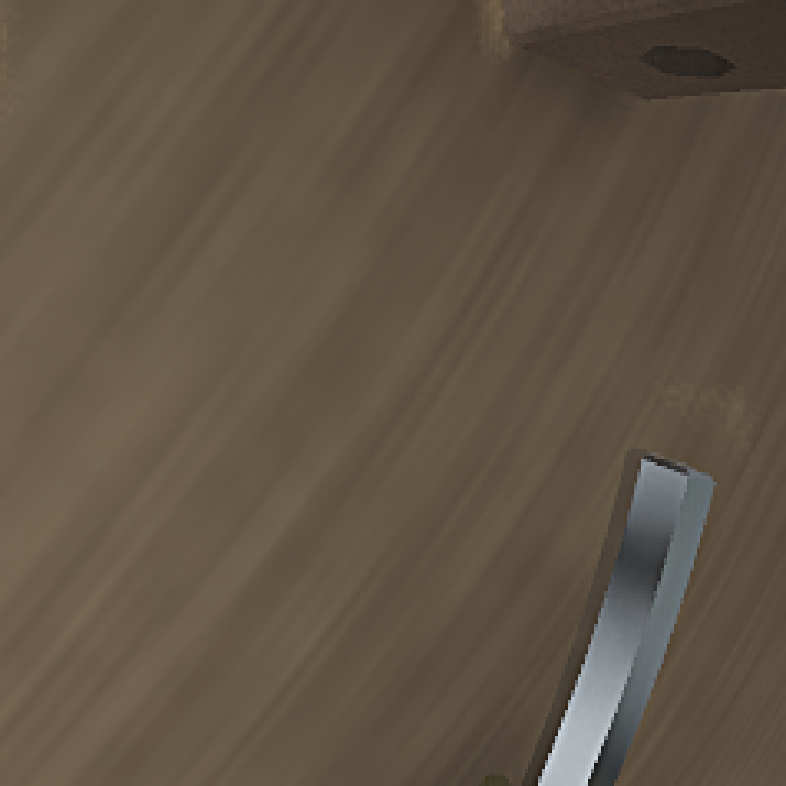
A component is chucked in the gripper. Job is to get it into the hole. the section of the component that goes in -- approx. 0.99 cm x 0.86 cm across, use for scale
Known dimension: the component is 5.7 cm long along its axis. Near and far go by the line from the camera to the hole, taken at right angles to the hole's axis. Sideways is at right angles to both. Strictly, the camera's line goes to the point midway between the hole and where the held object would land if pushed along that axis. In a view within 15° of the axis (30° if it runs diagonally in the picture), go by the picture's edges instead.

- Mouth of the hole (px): [687, 62]
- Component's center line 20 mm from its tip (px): [615, 656]
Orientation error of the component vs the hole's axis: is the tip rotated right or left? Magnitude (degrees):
6 deg right
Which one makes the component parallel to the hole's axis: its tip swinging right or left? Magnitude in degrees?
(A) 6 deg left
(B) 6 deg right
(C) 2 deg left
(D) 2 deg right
A
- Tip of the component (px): [672, 461]
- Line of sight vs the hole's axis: 73 deg
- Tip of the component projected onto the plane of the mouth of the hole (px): [687, 62]
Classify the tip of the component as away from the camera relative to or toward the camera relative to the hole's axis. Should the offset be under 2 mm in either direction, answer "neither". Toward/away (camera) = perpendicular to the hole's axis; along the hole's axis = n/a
neither
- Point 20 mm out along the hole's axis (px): [689, 265]
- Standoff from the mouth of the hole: 39 mm
